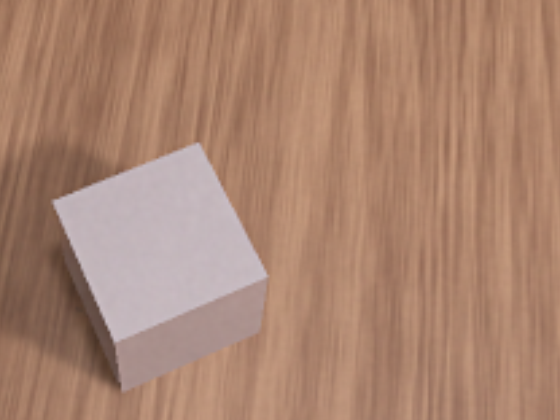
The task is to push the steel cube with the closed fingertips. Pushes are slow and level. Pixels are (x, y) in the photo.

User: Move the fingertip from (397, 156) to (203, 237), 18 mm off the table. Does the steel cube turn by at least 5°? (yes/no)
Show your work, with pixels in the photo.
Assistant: In the photo, it goes mostly left.
The center of mass is at (160, 269). Projected to the push's height, it's at (159, 254).
The push's line passes through the center of mass.
Pushing left, through the center of mass, slides it with almost no turn.
Answer: no
